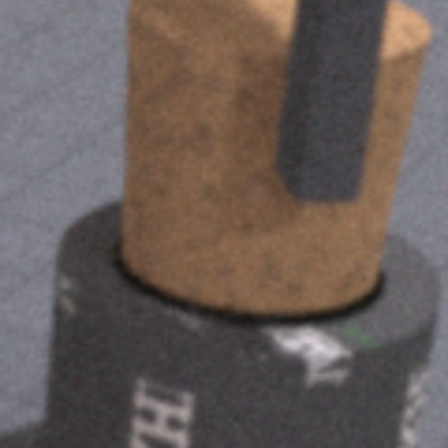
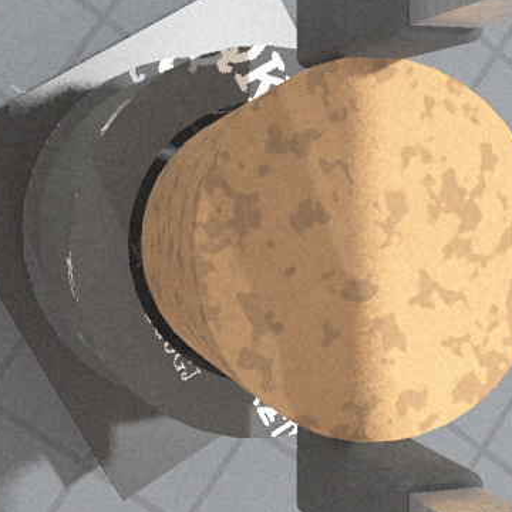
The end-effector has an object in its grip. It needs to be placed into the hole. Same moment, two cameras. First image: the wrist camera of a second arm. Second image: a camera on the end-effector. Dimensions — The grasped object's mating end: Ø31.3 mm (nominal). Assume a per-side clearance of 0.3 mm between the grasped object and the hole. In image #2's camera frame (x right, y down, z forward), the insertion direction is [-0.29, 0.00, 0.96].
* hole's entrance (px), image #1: (248, 265)
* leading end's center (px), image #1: (248, 259)
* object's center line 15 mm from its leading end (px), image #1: (263, 137)
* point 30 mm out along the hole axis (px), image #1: (279, 19)
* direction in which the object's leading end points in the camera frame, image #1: [-0.05, 0.90, 0.43]
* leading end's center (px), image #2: (268, 241)
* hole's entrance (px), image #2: (266, 241)
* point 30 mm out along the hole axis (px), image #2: (377, 262)
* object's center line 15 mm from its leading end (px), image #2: (318, 244)
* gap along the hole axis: 0.8 mm
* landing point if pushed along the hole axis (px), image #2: (266, 241)
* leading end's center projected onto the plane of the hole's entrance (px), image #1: (248, 265)

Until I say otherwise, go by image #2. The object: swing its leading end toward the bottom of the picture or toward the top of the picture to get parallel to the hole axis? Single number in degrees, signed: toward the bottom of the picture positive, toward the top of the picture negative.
-2

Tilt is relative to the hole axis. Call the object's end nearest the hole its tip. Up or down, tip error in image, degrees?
Down 2°
